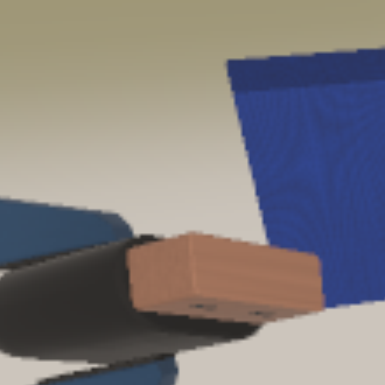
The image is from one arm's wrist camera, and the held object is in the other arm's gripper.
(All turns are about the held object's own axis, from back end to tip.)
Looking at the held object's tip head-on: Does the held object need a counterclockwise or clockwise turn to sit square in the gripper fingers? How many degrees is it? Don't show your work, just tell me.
Counterclockwise, 15°
